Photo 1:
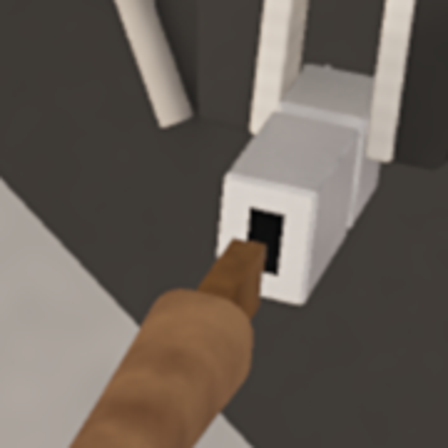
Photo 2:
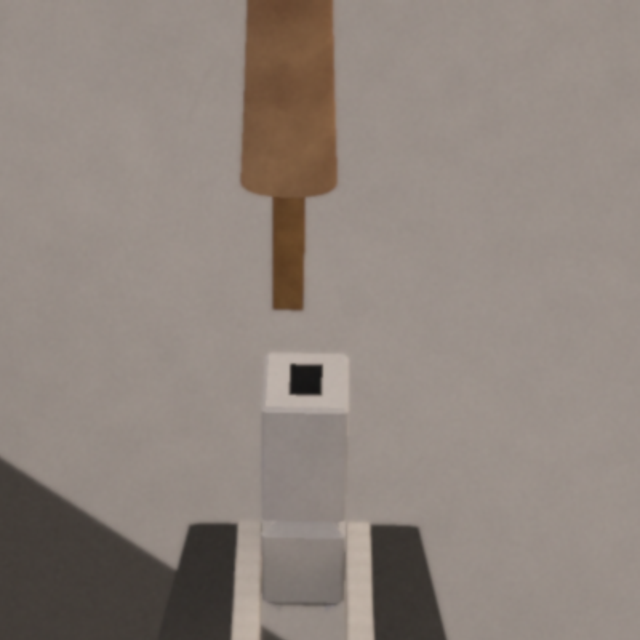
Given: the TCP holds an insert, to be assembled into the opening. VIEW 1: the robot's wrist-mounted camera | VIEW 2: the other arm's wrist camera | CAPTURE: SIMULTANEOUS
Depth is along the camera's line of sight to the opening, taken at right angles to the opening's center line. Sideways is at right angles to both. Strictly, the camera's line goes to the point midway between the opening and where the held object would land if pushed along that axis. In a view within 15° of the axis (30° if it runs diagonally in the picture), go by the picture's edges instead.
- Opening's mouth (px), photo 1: (264, 241)
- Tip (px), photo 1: (247, 270)
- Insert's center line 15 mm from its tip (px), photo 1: (184, 364)
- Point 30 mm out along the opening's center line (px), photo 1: (141, 426)
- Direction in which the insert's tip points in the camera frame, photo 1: [0.40, -0.57, 0.72]
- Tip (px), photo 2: (288, 296)
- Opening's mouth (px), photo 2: (306, 379)
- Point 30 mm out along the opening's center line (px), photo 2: (309, 70)
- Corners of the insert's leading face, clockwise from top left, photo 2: (273, 281), (304, 282), (303, 311), (271, 311)
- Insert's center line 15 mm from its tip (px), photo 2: (289, 137)
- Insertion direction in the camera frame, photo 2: [-0.02, 0.84, 0.54]
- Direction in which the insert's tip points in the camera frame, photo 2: [-0.02, 0.84, 0.54]
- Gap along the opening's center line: 10.4 mm
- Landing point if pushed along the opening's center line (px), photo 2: (288, 397)
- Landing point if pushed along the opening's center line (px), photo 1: (286, 211)
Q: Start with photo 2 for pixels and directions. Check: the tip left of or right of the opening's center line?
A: Left
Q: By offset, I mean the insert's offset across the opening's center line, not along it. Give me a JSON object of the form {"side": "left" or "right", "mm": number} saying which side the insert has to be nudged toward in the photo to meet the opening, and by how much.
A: {"side": "right", "mm": 1.6}
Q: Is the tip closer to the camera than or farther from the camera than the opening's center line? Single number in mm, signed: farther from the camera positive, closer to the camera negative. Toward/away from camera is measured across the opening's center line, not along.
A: -3.3
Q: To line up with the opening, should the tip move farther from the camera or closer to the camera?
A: Farther
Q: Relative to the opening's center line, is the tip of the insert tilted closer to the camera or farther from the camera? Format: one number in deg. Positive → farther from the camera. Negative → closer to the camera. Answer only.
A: 0.0
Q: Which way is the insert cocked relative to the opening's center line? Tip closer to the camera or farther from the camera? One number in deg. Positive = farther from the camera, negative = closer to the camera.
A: 0.0
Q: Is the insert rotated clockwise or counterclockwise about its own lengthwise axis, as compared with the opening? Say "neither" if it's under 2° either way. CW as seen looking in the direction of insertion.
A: neither
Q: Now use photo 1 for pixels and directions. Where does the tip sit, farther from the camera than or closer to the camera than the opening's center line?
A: Closer
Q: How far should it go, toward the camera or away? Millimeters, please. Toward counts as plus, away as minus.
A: -3.7 mm
